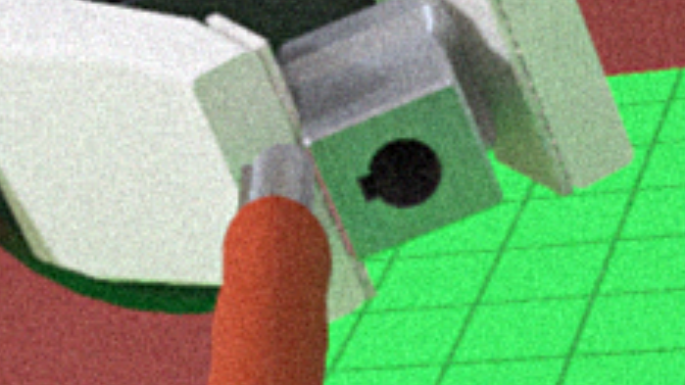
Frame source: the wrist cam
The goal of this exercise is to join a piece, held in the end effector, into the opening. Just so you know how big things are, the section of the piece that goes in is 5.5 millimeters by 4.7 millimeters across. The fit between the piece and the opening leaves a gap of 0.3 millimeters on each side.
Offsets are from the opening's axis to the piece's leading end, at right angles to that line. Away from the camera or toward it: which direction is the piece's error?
Toward the camera.
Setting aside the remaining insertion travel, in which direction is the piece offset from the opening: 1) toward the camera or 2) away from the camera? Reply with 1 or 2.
1
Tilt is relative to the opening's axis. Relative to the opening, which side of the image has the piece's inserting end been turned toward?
Right
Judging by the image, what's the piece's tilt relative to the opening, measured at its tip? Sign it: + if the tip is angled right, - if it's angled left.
6.5°
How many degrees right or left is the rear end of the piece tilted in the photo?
6.5° left.
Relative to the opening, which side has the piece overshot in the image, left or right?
Left
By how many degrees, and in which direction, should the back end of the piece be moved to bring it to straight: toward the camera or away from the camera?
9.3°, toward the camera
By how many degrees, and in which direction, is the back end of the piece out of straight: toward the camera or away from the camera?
9.3°, away from the camera
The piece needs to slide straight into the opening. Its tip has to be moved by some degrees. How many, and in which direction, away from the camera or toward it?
9.3 degrees, away from the camera.
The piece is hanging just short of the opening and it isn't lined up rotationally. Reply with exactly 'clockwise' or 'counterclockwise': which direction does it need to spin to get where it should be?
counterclockwise
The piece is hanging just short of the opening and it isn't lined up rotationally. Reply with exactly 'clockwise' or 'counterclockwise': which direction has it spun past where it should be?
clockwise
